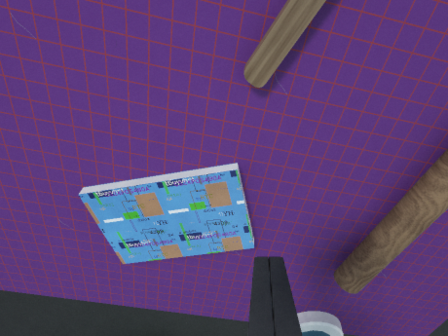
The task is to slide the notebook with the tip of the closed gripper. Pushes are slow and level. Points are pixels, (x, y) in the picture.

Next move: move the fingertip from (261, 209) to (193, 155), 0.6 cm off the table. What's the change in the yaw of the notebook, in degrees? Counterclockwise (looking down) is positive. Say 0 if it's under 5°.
26
